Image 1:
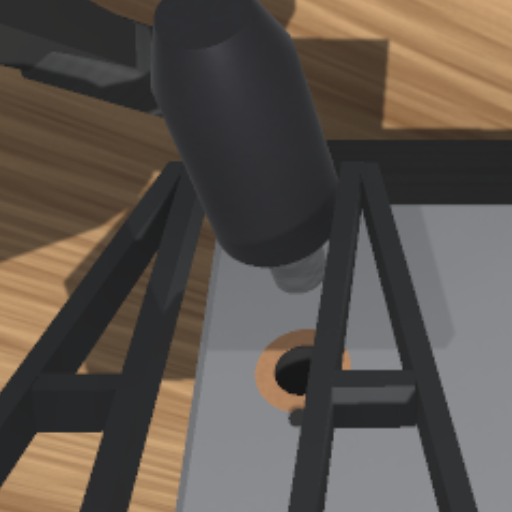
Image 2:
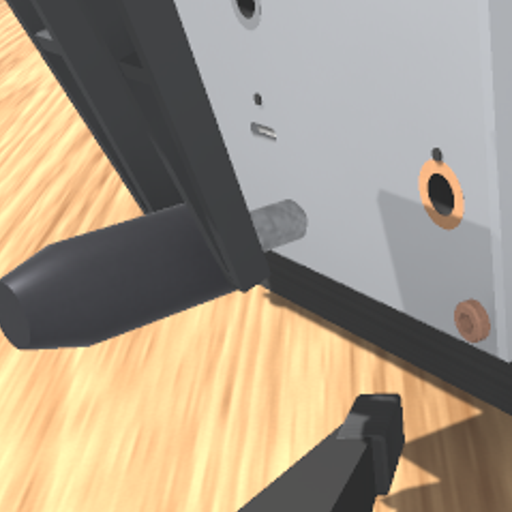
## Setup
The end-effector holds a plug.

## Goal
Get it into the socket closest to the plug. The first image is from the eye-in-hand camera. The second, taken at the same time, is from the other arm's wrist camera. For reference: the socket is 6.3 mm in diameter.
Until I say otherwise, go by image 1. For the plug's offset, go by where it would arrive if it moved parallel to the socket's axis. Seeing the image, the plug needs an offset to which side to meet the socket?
The left
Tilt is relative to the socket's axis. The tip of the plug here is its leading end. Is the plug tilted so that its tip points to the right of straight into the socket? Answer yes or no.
yes
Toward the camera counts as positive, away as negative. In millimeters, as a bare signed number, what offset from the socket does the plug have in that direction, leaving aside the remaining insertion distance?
2
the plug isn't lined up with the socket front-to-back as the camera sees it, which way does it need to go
back, away from the camera
